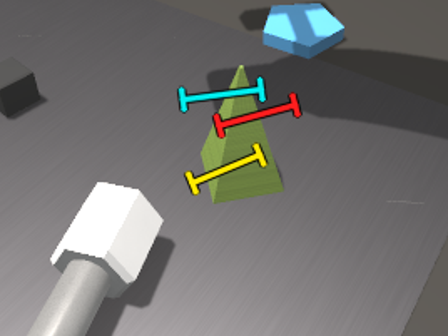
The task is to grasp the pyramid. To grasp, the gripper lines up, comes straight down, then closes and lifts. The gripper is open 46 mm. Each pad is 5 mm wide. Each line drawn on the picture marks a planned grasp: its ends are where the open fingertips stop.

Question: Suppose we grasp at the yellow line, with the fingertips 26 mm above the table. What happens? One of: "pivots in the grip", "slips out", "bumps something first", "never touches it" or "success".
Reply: bumps something first
